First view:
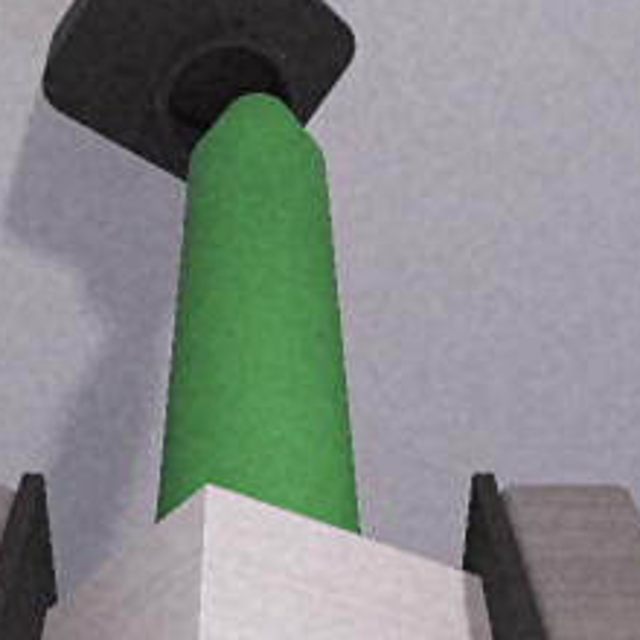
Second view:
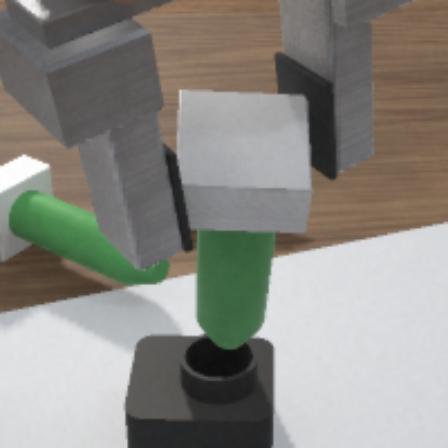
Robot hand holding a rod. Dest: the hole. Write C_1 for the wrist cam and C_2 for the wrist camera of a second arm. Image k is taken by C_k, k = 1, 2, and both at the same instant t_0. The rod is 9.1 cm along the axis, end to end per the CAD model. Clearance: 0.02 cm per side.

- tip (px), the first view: (257, 118)
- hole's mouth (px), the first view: (229, 105)
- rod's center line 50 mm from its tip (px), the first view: (257, 380)
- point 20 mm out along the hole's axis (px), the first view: (246, 151)
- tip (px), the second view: (228, 335)
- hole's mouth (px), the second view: (218, 355)
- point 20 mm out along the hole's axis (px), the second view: (218, 305)
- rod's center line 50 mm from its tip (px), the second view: (236, 239)
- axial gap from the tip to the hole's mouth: 7 mm
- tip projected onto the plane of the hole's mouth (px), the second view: (228, 351)
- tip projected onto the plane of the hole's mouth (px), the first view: (251, 103)
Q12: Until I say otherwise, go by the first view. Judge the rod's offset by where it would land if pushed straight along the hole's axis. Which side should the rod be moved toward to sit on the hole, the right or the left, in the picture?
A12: left
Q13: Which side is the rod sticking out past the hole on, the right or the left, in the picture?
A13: right
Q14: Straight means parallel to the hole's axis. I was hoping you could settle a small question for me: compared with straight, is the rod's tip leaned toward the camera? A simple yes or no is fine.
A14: Yes
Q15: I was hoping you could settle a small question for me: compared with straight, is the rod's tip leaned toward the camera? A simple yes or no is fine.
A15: Yes
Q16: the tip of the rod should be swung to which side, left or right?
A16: left
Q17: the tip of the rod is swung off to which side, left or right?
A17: right
